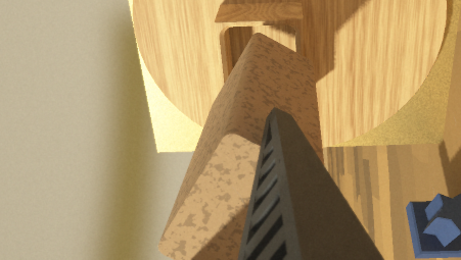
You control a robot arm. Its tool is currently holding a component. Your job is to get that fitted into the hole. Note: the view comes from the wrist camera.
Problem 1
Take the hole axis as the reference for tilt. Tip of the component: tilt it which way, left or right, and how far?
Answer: 2° to the left
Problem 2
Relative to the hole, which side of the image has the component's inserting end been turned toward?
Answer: Right
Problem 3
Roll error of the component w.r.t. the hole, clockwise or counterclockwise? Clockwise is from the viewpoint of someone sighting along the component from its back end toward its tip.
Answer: Clockwise
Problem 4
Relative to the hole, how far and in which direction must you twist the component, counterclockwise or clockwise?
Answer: Twist it 32° counterclockwise.
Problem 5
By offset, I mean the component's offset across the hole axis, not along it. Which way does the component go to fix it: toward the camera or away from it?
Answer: Away from the camera, 1.1 mm.
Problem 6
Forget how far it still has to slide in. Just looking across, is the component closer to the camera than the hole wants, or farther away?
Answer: closer
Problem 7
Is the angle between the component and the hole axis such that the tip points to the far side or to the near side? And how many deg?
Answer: 7 deg to the far side
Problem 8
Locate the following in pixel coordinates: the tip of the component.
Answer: [261, 86]
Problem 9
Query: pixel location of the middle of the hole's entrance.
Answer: [262, 71]
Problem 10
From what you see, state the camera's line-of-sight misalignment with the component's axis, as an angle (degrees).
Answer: 25
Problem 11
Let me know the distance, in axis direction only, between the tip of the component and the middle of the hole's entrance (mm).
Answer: 14.3
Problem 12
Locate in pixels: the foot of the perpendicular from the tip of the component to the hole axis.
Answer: [260, 88]
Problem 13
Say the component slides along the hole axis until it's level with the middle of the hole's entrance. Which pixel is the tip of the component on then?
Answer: [263, 70]
